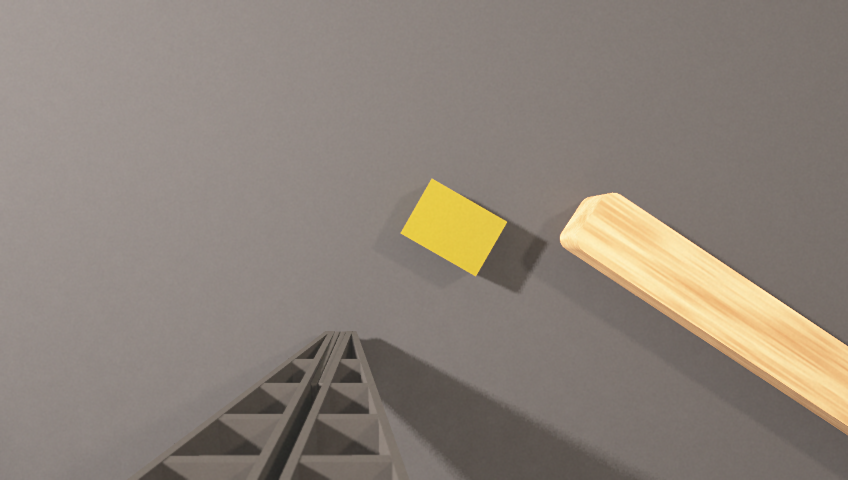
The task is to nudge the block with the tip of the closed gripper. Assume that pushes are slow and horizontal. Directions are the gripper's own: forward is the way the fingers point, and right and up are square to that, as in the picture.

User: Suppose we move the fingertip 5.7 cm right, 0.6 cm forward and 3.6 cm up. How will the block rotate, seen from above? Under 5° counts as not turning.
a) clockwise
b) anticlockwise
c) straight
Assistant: b

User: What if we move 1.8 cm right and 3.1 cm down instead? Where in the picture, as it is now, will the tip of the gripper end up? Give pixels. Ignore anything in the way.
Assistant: (391, 422)
